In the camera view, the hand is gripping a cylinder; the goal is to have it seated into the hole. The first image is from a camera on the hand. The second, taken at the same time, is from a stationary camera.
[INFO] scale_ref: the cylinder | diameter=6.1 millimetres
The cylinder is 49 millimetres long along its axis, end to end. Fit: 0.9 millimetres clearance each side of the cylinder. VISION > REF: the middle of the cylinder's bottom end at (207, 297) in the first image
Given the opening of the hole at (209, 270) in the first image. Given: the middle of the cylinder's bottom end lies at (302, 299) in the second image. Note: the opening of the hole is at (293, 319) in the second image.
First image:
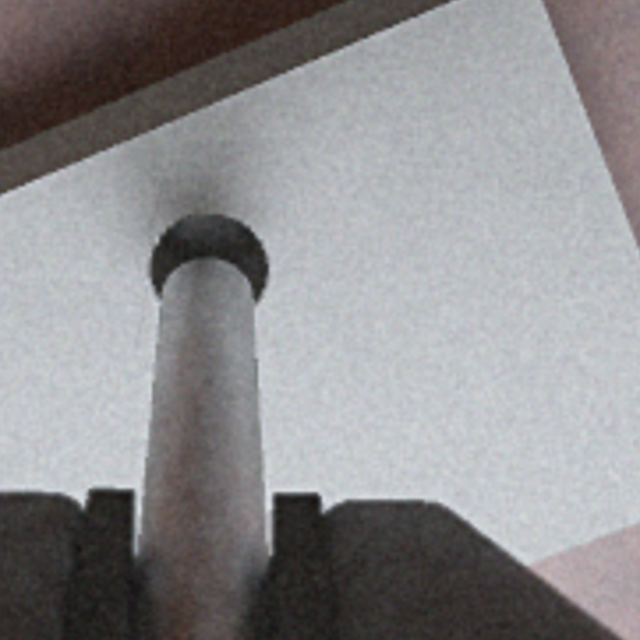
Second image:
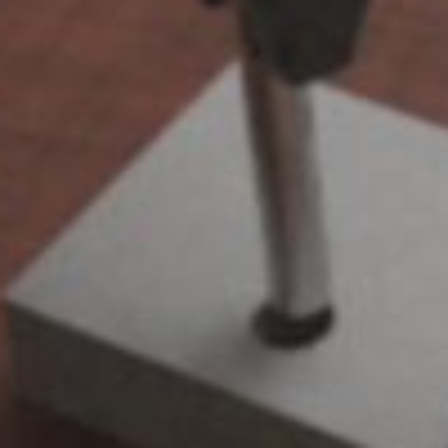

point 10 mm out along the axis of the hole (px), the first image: (208, 326)
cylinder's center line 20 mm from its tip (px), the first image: (205, 427)
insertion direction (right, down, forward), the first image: [0.01, -0.32, 0.95]
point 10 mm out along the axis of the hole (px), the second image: (283, 241)
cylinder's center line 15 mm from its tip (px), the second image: (287, 180)
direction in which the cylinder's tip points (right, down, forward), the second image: [0.01, 0.81, 0.58]
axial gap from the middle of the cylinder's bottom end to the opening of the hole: 2.1 mm
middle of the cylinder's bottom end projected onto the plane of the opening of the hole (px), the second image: (304, 314)
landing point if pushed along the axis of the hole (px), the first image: (207, 286)
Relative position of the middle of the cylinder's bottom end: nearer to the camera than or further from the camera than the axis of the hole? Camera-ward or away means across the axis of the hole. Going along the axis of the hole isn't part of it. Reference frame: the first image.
further
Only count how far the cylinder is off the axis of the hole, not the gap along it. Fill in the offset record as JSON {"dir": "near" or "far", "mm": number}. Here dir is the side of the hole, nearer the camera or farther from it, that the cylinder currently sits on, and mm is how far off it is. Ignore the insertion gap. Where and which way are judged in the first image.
{"dir": "far", "mm": 1.1}
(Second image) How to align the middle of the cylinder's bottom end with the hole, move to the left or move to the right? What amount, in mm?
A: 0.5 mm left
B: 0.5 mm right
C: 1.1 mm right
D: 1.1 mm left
D
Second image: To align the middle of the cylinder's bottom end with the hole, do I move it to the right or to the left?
left
